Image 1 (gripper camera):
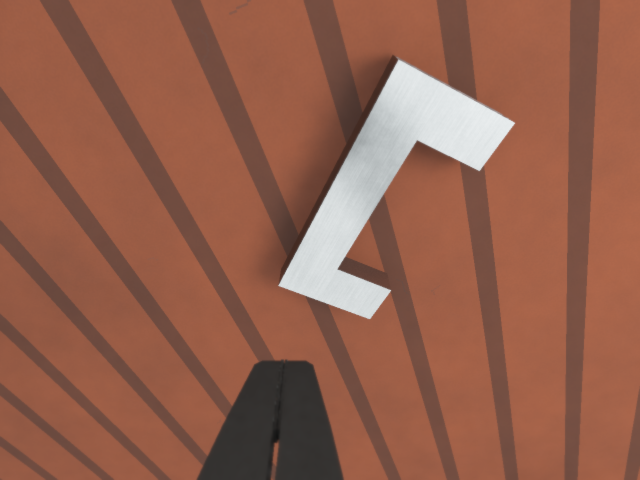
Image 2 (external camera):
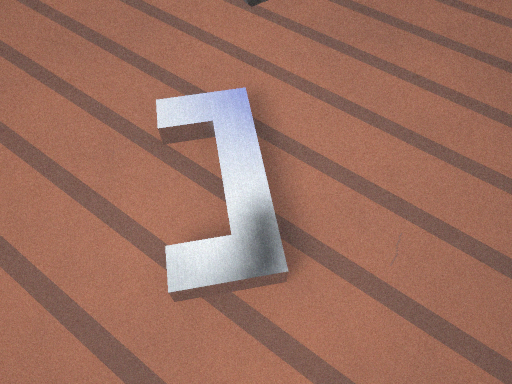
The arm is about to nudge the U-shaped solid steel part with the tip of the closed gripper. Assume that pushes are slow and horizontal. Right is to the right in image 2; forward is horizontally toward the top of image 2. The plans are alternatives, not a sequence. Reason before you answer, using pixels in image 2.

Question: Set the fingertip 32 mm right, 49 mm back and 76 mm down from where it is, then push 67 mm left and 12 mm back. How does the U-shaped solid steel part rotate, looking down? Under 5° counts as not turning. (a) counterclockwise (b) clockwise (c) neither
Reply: Center of mass: (226, 179)
Path: (335, 222) to (181, 248)
Looking along the push, its line passes 32 mm left of the center of mass.
Pushing on the left turns it clockwise.
Answer: b

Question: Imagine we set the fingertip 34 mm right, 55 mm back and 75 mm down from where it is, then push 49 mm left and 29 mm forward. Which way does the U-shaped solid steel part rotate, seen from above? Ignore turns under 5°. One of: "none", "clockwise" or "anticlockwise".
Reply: Center of mass: (226, 179)
Path: (340, 235) to (229, 181)
Looking along the push, its line passes 1 mm left of the center of mass.
The fingertip meets that side 40° from head-on, so it slides along it, and the force ends up left of the center of mass.
That turns it clockwise.
Answer: clockwise
